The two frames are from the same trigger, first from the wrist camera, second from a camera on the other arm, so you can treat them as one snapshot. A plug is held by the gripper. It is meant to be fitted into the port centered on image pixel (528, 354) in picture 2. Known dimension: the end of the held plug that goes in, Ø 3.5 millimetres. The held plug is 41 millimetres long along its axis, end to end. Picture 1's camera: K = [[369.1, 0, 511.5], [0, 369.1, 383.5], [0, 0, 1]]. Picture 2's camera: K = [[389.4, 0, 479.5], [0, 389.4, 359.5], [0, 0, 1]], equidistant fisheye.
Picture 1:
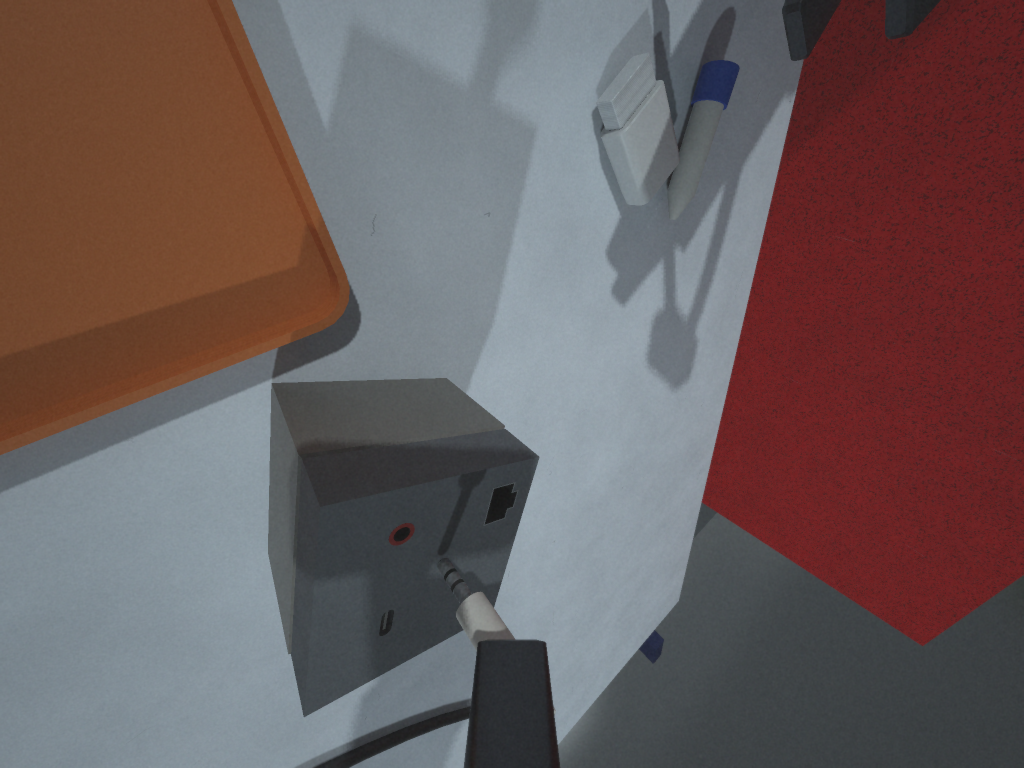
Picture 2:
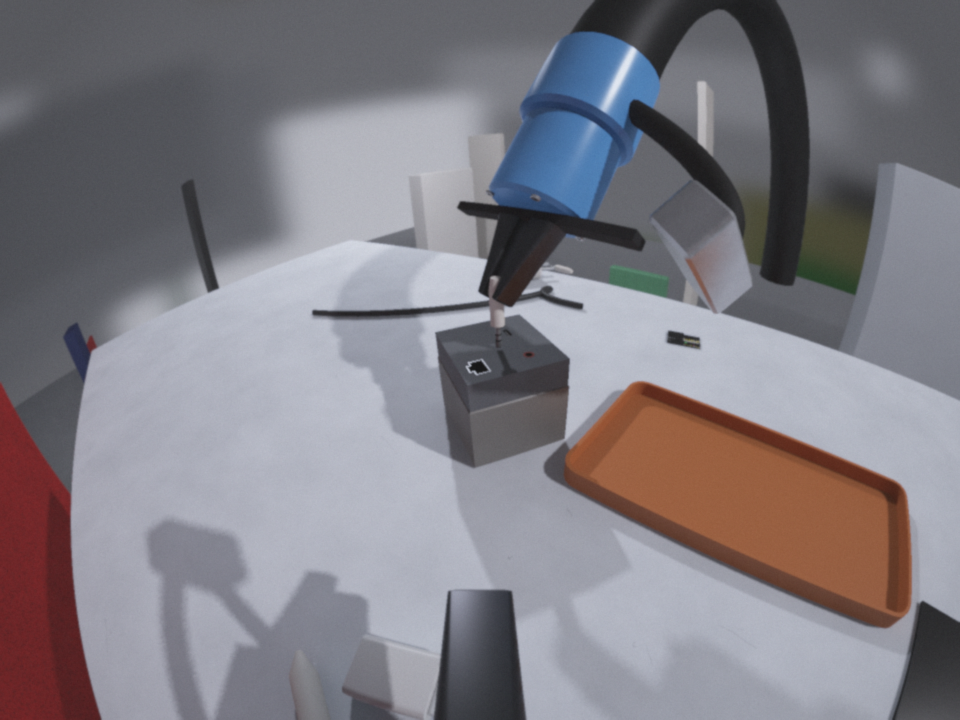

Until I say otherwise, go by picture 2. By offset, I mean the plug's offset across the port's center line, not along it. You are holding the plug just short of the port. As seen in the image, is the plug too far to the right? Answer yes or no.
No

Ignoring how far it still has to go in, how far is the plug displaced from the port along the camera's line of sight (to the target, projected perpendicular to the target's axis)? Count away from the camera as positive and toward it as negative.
+6.8 mm

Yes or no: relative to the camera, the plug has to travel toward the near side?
Yes
